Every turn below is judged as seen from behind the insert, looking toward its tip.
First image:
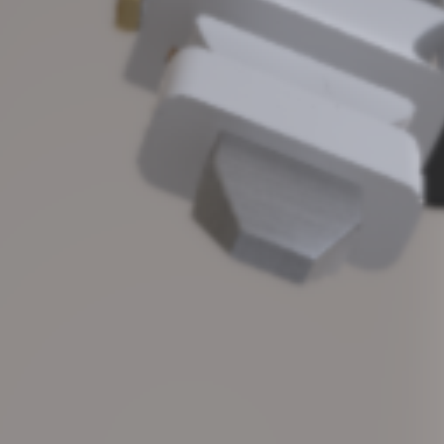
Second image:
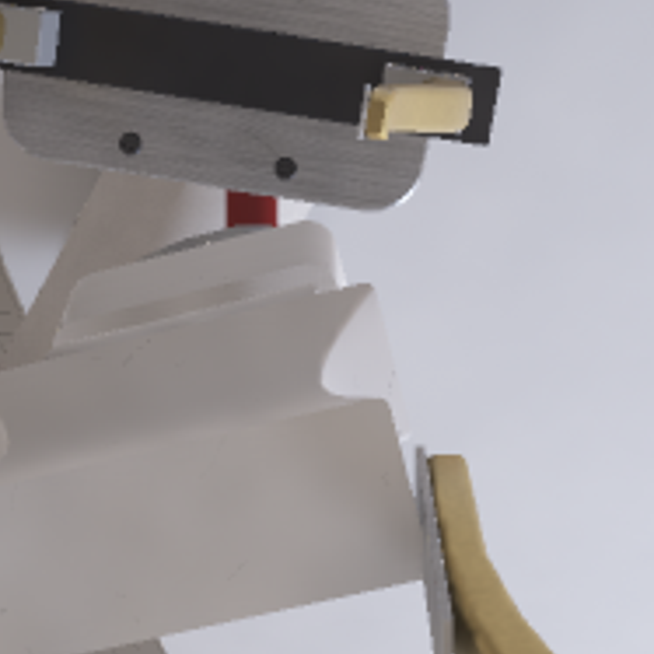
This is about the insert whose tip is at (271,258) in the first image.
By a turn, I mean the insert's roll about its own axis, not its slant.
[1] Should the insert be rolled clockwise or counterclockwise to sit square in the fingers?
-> Clockwise
